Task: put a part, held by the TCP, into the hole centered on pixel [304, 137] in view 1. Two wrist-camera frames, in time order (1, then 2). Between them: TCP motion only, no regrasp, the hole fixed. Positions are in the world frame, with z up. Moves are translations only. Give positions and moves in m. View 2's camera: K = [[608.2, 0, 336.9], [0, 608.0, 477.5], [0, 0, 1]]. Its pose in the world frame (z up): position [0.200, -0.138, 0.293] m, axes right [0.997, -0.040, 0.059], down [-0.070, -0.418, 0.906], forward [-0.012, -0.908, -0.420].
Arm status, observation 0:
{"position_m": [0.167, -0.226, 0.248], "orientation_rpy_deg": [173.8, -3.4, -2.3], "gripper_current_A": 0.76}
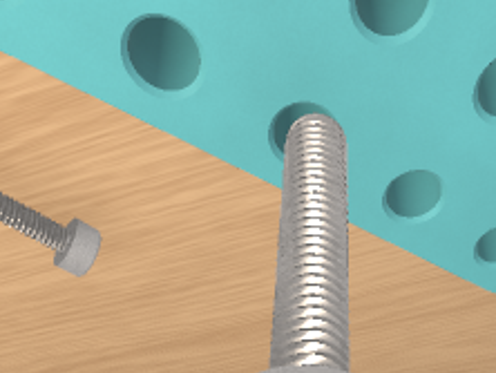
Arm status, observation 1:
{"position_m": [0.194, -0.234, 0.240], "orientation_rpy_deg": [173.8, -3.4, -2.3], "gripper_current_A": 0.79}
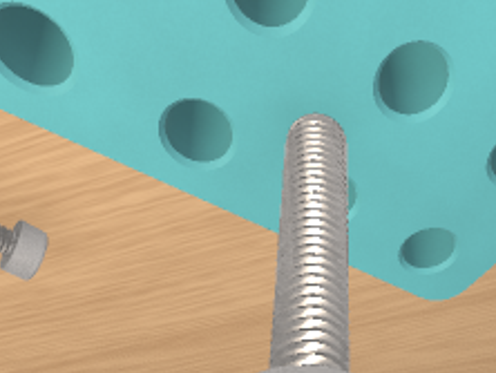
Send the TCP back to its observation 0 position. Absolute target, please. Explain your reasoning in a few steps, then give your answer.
Now at [0.194, -0.234, 0.240]
Move by [-0.027, 0.008, 0.008]
x: 0.194 - 0.027 = 0.167
y: -0.234 + 0.008 = -0.226
z: 0.240 + 0.008 = 0.248
Final answer: [0.167, -0.226, 0.248]
